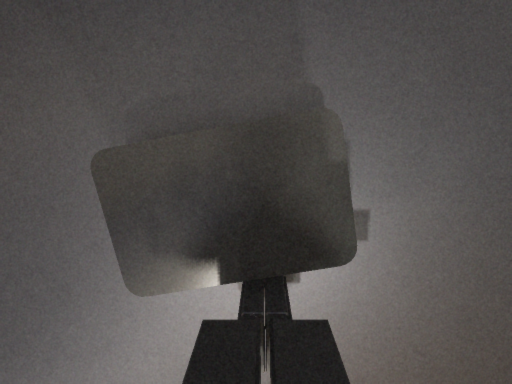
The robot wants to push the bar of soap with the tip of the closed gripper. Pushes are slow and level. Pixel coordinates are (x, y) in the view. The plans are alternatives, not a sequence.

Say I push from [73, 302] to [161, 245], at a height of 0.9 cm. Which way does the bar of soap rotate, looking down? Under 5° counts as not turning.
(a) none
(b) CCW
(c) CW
a

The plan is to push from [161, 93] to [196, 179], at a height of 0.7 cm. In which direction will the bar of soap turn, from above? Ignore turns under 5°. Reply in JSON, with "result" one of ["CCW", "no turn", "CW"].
{"result": "CCW"}

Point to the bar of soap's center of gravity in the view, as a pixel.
[230, 201]
